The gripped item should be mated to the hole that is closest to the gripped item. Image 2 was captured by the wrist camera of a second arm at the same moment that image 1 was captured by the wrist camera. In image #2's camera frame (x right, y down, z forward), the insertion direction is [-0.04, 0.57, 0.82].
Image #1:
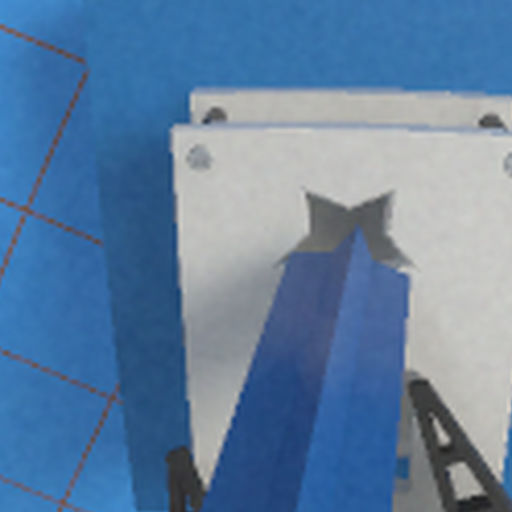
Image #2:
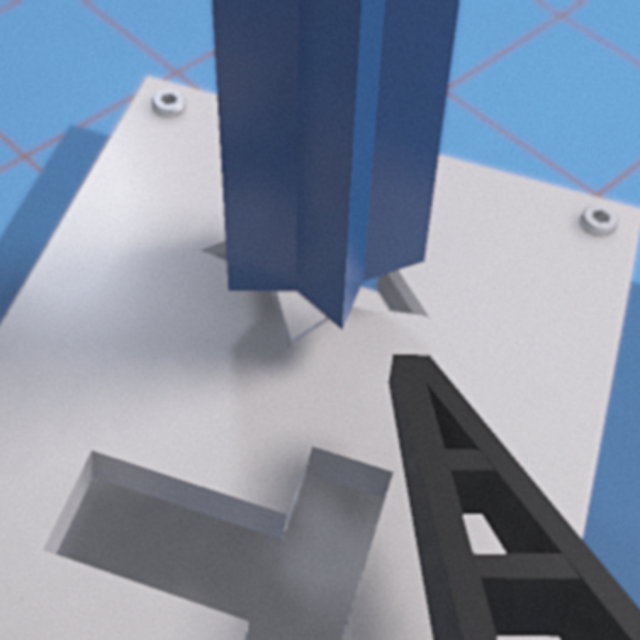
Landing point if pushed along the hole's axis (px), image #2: x=313, y=284
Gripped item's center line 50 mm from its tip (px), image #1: x=319, y=413
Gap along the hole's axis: 6 mm
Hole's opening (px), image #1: x=346, y=246
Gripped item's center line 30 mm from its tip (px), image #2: x=326, y=46
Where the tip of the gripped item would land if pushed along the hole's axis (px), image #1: x=346, y=269
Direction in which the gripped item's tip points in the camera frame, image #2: [0.07, 0.60, 0.80]
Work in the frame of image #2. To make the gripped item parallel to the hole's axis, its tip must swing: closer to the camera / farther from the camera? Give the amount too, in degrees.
Farther, 1 deg
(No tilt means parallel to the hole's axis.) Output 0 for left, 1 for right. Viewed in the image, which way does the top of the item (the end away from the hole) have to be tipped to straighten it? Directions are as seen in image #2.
1
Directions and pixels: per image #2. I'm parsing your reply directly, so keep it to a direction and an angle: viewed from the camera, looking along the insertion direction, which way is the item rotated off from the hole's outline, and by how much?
counterclockwise 28°
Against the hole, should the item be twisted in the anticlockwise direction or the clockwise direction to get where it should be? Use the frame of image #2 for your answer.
clockwise
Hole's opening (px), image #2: x=323, y=256
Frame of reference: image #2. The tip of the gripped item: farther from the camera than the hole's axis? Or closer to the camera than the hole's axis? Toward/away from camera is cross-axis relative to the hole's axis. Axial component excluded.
Closer
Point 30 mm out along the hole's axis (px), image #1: x=350, y=311
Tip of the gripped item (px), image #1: x=347, y=281
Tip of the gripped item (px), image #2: x=320, y=253
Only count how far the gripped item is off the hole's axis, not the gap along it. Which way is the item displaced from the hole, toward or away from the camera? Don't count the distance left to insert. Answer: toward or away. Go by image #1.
away
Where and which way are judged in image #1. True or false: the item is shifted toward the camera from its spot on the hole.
False
